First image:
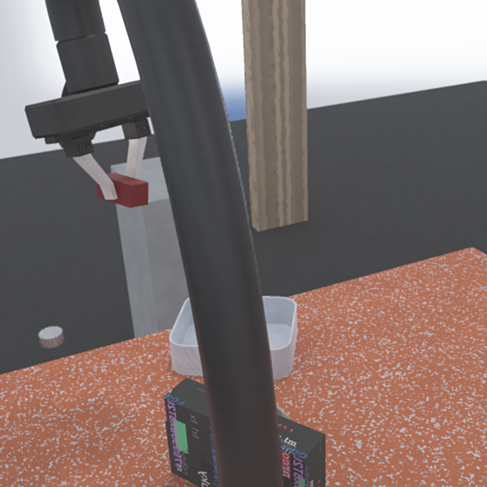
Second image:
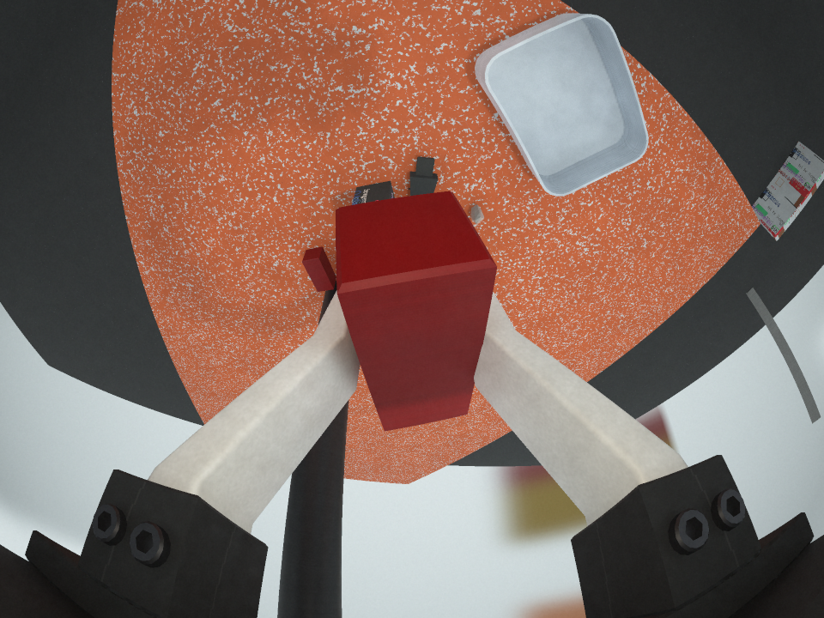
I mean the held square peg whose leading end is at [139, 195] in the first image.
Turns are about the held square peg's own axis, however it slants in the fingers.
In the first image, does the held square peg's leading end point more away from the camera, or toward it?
Toward
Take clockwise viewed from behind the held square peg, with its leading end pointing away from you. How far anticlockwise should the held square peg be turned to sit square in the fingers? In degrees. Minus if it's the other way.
-10
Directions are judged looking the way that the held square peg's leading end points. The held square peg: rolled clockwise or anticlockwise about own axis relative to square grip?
Anticlockwise
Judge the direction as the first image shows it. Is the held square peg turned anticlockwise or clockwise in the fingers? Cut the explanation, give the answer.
Clockwise
